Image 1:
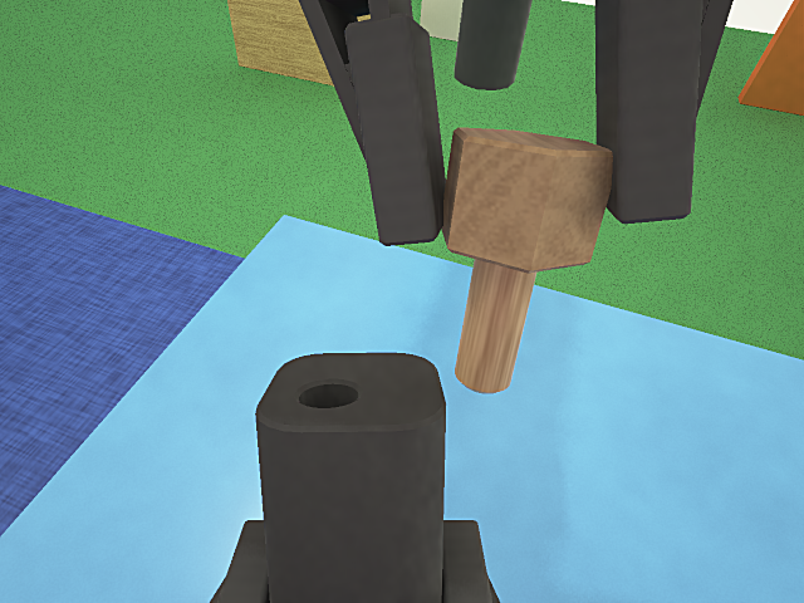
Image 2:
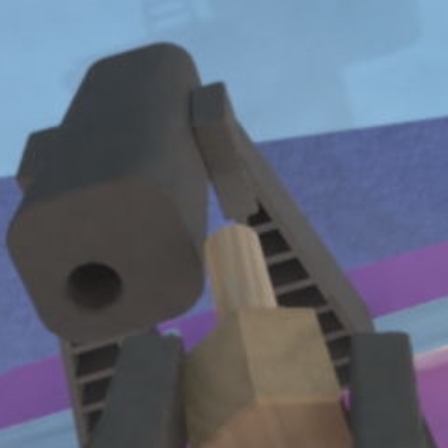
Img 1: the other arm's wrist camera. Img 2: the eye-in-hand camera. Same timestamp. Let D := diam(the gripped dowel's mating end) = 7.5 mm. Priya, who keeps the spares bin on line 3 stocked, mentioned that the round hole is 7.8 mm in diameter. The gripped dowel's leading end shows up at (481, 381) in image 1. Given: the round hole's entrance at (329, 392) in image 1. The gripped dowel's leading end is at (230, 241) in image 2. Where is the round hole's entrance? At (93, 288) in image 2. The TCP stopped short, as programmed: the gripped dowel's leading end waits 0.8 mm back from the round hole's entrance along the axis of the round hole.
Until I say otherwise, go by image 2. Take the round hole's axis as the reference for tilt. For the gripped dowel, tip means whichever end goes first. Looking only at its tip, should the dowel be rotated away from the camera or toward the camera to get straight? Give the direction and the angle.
Away from the camera, 8°
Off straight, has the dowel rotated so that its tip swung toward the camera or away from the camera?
Toward the camera
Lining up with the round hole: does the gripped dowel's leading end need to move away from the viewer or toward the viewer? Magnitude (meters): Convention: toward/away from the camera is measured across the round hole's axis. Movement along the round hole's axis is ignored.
Away, 0.0098 m
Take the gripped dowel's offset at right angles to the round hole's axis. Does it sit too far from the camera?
No.
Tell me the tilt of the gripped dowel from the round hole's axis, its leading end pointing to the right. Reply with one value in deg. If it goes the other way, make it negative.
-10
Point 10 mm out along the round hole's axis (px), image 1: (326, 319)
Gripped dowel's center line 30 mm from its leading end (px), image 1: (528, 152)
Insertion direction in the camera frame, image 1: [0.00, 0.97, 0.23]
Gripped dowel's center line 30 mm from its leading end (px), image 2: (276, 440)
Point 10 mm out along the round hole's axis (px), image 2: (79, 339)
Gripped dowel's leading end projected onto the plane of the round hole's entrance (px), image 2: (230, 238)
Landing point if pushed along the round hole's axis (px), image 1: (481, 386)
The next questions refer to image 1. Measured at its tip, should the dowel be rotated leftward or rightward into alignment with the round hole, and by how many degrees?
Rightward, 6°
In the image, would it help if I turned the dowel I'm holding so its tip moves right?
Yes
